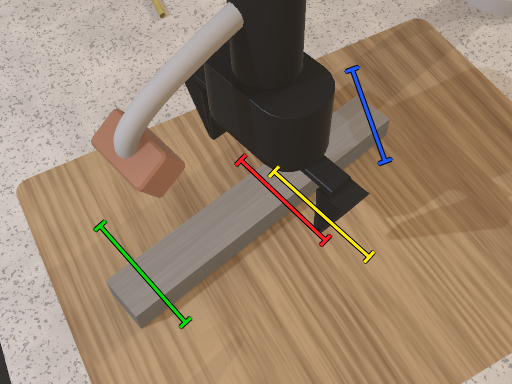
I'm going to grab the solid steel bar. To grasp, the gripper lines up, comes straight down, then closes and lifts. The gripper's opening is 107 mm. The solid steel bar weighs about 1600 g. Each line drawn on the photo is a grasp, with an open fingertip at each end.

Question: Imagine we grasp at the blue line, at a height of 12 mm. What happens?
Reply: It slips out as the fingers close.
